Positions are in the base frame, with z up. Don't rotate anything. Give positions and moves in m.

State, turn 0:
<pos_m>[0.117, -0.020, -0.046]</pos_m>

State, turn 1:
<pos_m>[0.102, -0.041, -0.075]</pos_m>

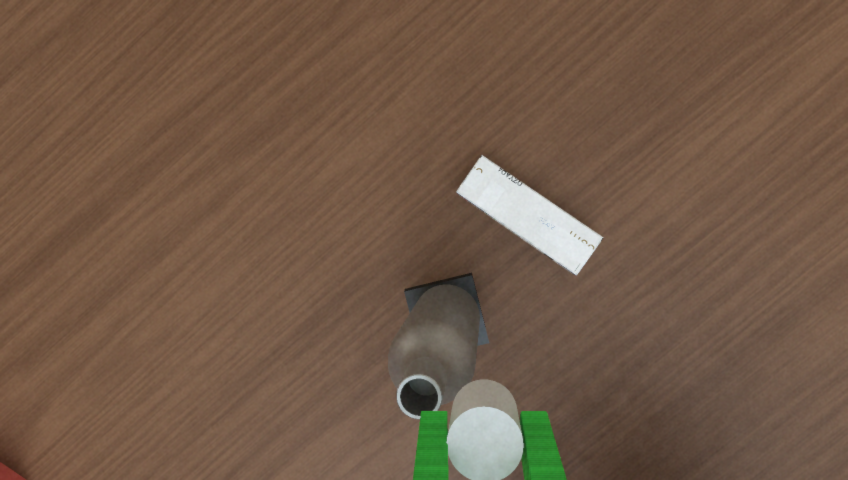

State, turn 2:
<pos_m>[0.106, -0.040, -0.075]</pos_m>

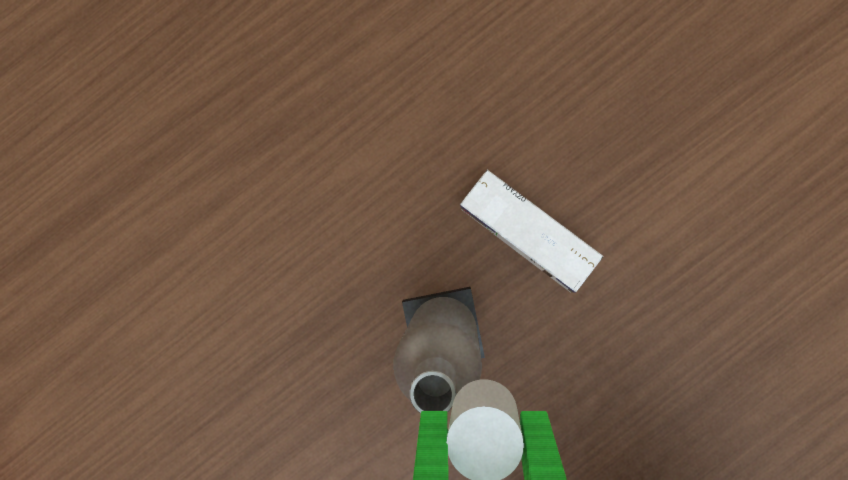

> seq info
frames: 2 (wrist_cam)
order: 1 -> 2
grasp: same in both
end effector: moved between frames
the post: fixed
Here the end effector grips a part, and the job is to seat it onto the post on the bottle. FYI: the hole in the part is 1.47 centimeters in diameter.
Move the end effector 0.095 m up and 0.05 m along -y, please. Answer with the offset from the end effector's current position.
[0.000, -0.050, 0.095]
